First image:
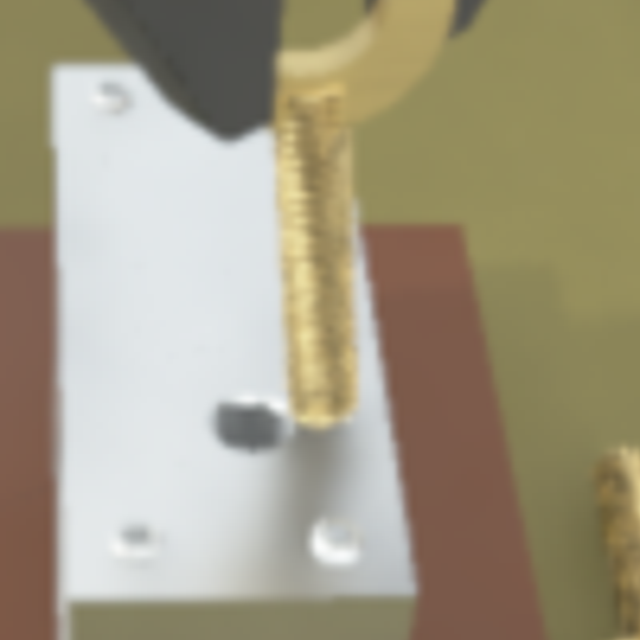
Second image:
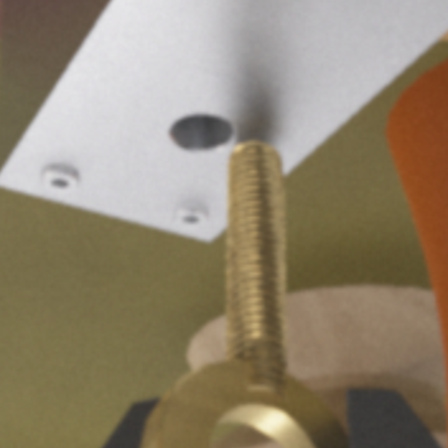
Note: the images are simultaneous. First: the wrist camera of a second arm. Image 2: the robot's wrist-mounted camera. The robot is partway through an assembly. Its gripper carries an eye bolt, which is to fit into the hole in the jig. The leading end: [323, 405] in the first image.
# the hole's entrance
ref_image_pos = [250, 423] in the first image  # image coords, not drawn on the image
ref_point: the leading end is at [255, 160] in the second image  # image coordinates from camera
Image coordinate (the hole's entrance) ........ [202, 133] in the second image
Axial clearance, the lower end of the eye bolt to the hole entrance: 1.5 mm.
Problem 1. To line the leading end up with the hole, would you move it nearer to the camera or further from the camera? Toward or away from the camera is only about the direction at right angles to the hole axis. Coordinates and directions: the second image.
nearer

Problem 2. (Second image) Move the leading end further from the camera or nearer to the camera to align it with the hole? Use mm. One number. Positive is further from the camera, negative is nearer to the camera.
-3

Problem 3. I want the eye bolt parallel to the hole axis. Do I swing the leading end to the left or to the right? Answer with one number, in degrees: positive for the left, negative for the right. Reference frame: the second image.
2

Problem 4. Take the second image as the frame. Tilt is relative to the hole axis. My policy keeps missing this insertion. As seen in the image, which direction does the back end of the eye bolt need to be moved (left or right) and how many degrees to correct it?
Right, 2 degrees

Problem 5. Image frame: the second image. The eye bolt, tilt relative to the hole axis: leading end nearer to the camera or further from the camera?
further
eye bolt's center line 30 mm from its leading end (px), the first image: [309, 69]
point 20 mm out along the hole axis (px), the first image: [267, 229]
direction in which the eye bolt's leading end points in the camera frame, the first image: [0.13, 0.74, 0.66]
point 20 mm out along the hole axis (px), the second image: [206, 313]
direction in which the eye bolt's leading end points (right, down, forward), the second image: [-0.03, -0.90, 0.44]
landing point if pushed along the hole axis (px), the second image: [254, 148]
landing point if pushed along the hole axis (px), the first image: [321, 418]

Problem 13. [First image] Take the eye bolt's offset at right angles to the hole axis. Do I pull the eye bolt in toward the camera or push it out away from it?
Pull it in toward the camera, 1 mm.

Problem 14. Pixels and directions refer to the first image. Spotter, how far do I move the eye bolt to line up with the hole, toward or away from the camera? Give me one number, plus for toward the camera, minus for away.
+1 mm
